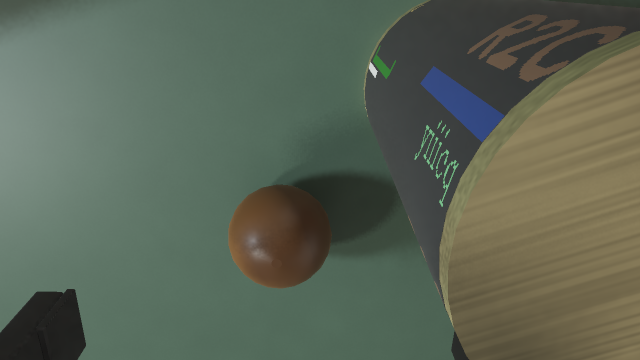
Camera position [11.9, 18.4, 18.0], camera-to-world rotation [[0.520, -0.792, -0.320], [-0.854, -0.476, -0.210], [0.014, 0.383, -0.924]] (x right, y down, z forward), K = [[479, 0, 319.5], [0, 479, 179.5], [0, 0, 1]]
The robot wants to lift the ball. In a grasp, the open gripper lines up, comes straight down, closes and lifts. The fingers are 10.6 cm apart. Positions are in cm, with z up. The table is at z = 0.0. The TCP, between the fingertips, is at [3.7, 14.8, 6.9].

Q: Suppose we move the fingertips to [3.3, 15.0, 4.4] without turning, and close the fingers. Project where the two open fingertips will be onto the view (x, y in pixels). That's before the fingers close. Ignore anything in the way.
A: [107, 274] and [424, 279]

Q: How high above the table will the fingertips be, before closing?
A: 4.4 cm

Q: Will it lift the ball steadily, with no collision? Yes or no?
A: No

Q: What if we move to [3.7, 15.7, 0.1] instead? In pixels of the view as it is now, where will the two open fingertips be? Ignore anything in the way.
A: [136, 202] and [394, 207]

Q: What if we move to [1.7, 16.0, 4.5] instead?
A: [59, 297] and [373, 302]

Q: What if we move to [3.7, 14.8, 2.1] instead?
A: [138, 234] and [420, 240]
